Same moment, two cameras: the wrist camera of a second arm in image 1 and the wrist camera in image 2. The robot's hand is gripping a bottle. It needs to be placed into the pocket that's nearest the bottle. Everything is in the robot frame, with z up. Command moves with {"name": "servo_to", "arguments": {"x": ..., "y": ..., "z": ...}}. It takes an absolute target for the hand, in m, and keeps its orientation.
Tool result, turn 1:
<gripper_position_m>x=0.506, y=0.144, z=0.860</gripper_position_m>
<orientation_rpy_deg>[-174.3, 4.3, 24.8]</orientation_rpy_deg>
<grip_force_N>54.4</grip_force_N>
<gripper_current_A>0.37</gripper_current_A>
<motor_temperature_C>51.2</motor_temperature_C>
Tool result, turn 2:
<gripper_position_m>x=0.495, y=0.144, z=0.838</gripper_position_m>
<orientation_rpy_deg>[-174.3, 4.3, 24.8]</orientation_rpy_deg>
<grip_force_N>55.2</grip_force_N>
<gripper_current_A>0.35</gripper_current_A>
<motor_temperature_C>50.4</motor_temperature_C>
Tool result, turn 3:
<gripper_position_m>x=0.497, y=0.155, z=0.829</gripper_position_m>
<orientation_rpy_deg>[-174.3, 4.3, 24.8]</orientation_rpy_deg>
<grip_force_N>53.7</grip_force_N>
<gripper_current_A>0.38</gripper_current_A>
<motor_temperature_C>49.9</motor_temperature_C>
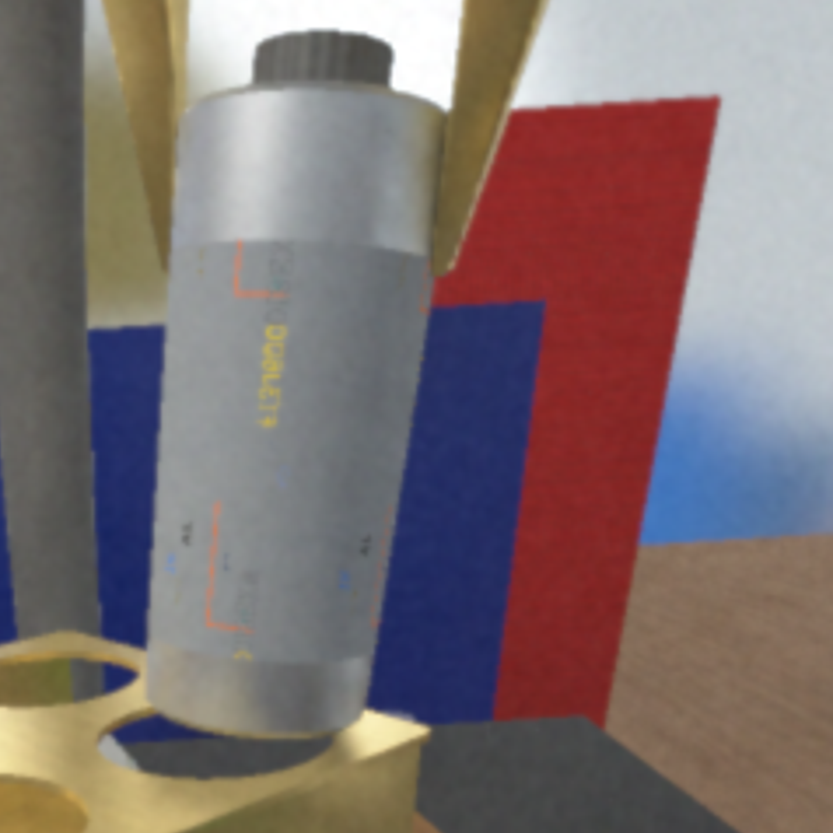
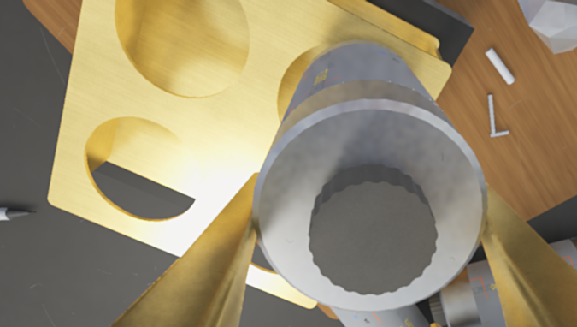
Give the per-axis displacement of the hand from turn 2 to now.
x=0.002, y=0.011, z=-0.009

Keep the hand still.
{"name": "servo_to", "arguments": {"x": 0.497, "y": 0.155, "z": 0.829}}

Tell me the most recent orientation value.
[-174.3, 4.3, 24.8]
